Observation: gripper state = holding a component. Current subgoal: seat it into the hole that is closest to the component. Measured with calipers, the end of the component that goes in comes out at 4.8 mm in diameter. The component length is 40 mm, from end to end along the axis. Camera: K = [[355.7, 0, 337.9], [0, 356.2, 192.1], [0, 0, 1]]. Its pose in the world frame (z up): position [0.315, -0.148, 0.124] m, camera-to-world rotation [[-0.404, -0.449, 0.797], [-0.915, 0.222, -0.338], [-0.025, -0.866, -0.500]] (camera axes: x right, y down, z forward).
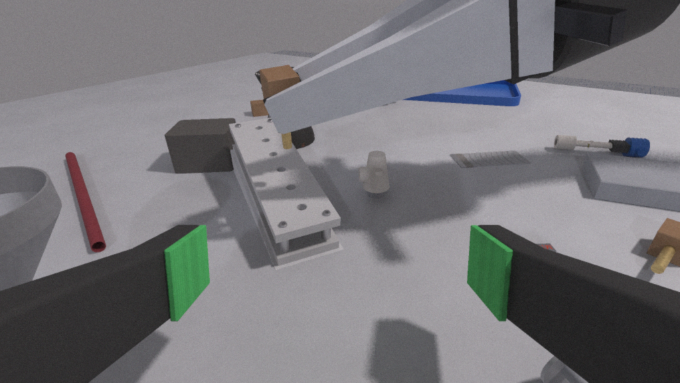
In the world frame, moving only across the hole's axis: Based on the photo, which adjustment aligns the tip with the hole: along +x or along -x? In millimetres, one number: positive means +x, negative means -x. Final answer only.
-2.1
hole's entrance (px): (290, 186)
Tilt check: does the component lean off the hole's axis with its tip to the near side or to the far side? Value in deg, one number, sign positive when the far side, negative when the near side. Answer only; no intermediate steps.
+2
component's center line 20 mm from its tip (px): (283, 112)
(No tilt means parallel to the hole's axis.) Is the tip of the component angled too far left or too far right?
Too far right
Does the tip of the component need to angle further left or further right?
Further left
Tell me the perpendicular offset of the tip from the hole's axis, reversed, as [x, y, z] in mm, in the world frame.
[-2.1, 0.0, -0.3]
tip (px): (287, 146)
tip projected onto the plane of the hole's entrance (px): (289, 184)
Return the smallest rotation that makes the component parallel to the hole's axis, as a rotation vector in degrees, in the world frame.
[3, 1, 1]
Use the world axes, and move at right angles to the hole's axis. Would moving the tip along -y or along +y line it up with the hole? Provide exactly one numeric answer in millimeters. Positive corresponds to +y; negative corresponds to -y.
0.0
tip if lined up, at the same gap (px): (288, 148)
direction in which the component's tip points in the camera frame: [0.01, 0.76, 0.65]
